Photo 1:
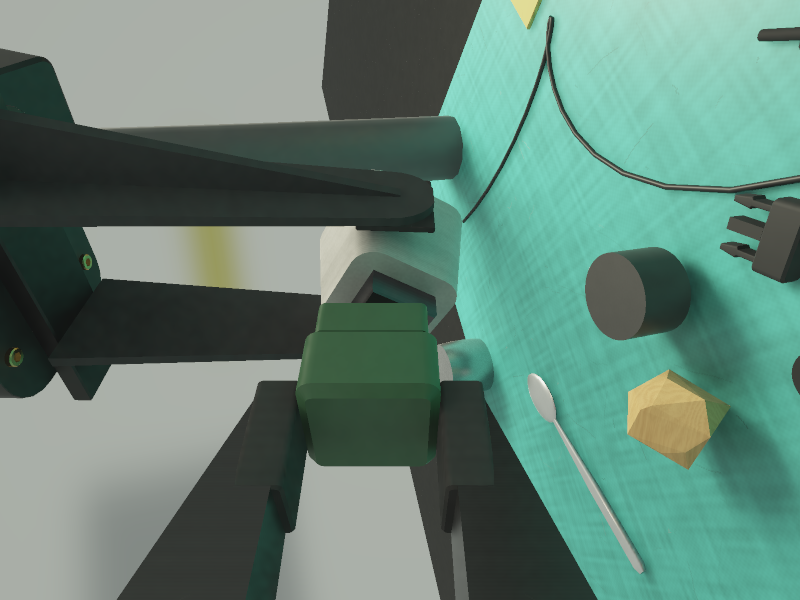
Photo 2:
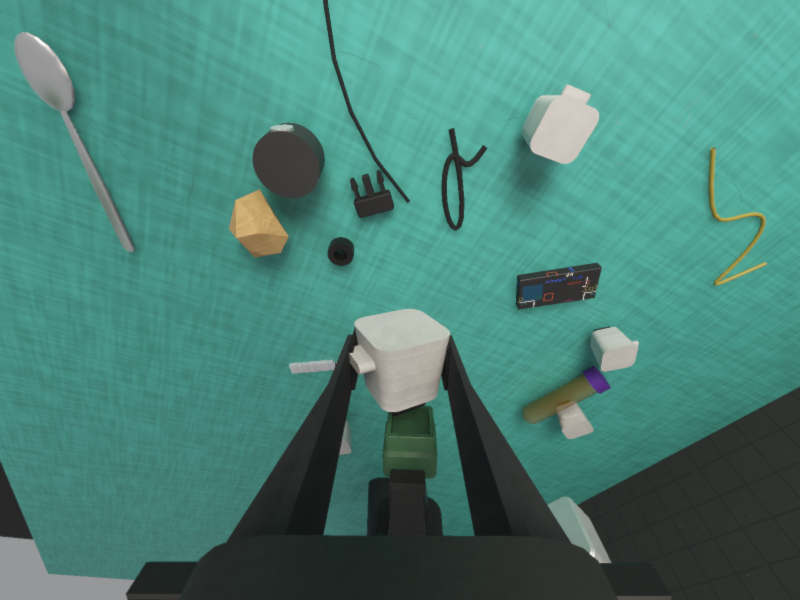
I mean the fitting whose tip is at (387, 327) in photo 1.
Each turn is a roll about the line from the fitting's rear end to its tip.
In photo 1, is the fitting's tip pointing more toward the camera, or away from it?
toward

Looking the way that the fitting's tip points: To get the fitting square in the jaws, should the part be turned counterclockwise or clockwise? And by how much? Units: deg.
clockwise, 27 deg
